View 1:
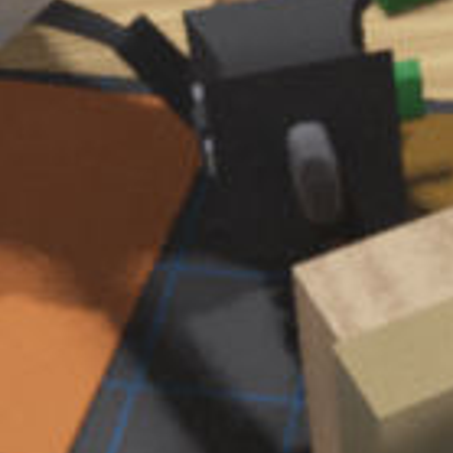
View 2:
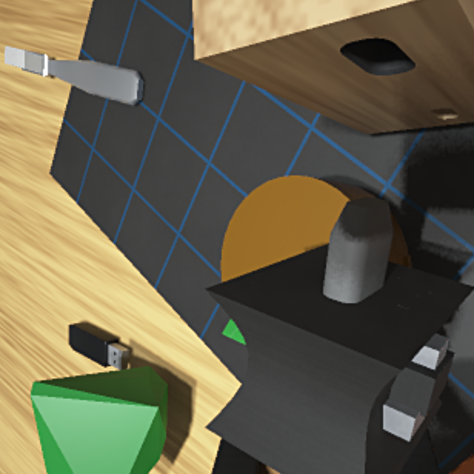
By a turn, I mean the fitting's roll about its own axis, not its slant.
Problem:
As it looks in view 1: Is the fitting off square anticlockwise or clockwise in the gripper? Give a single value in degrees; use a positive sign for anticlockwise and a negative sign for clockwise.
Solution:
-32

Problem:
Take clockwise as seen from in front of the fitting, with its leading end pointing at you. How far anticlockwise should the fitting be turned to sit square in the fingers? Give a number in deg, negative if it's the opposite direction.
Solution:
32

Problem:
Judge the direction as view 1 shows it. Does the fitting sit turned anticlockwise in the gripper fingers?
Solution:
No

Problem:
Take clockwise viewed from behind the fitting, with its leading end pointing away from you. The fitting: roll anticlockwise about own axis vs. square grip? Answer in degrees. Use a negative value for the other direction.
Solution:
32
